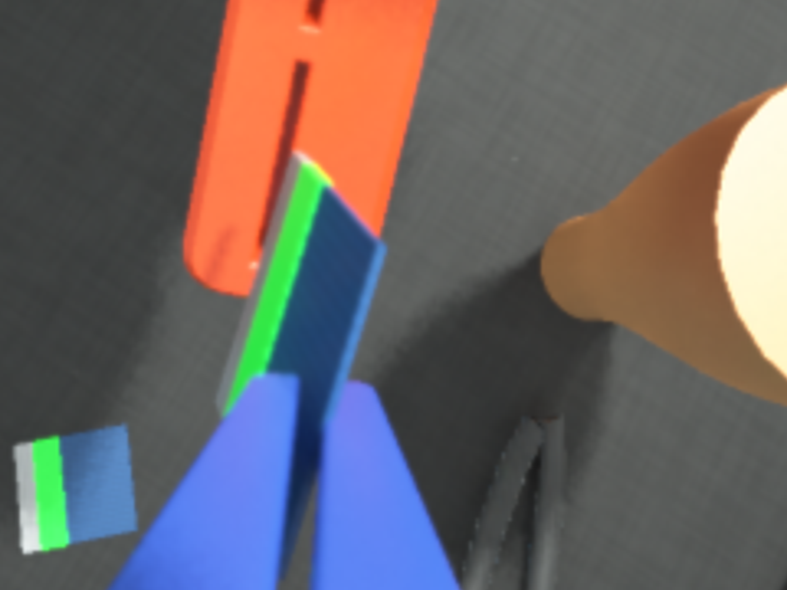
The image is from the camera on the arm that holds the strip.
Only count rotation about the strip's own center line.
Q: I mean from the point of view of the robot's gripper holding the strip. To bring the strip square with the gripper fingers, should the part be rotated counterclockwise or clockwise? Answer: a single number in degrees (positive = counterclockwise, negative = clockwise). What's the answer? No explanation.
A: +12

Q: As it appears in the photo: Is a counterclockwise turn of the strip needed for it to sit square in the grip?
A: yes

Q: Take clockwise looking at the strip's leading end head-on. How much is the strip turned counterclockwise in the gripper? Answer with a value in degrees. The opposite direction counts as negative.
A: +12
